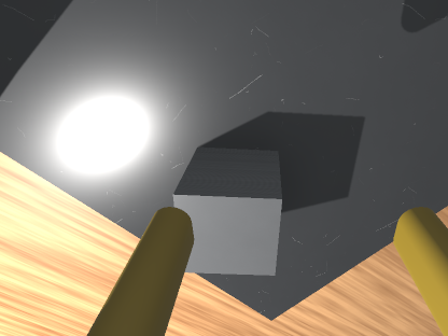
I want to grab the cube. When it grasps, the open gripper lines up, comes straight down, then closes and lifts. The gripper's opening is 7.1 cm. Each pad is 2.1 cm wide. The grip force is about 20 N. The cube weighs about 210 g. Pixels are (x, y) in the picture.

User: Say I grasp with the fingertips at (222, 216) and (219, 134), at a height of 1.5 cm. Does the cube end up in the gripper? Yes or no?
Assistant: No
